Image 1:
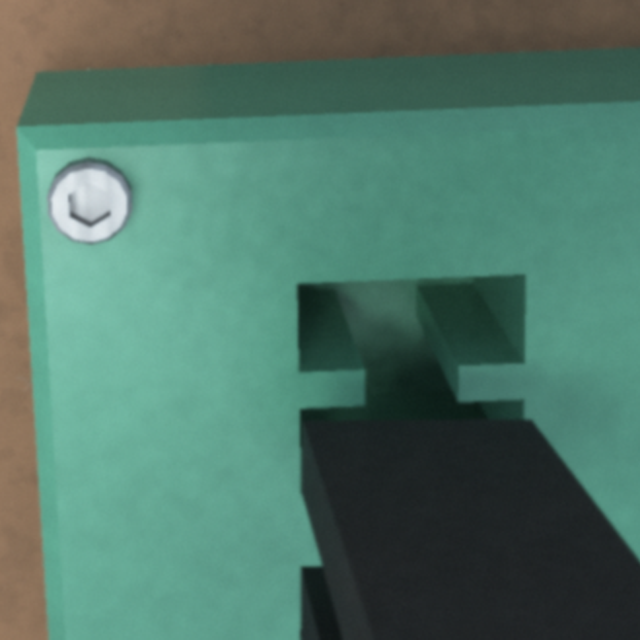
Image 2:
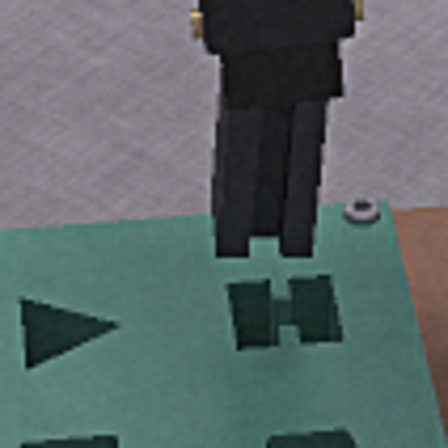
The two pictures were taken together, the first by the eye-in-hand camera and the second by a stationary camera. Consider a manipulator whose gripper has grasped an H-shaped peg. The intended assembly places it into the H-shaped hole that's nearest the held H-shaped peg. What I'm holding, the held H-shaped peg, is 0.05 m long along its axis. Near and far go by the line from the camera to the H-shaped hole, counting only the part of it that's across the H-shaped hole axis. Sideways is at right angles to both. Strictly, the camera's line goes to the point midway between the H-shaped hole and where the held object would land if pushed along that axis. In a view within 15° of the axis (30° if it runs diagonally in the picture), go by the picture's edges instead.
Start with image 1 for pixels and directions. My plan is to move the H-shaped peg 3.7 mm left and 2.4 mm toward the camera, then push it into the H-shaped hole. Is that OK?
Not yet. That move goes the wrong way. Tilt the H-shaped peg's tail end 2° left and 4° away from the camera, pivoting on its leading end. Twist it 2° counterclockwise, as seen from its tail end. Move the H-shaped peg 3.7 mm right and 2.4 mm toward the camera. Then push it straight in.
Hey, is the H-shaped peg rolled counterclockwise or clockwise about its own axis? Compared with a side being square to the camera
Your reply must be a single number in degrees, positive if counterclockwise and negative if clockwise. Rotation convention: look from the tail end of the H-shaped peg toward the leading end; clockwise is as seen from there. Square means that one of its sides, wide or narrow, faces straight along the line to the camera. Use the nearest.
-24
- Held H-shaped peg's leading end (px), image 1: (414, 529)
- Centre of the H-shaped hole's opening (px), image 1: (411, 385)
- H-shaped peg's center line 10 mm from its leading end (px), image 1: (445, 598)
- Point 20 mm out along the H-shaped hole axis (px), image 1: (465, 511)
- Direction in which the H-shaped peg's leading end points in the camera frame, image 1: [-0.02, -0.13, 0.99]
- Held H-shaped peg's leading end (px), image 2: (261, 228)
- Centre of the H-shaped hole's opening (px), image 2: (284, 311)
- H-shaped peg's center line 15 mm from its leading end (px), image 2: (267, 156)
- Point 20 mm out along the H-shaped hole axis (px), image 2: (283, 217)
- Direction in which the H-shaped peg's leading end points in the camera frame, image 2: [-0.11, 0.75, 0.65]
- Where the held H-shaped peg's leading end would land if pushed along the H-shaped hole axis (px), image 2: (262, 303)
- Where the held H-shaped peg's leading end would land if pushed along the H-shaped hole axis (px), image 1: (378, 427)
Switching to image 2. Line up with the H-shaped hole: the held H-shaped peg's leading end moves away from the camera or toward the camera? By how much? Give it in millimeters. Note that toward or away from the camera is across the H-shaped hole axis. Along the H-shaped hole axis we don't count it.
2.3 mm toward
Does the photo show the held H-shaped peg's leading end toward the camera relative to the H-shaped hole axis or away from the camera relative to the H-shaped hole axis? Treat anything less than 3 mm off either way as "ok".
ok
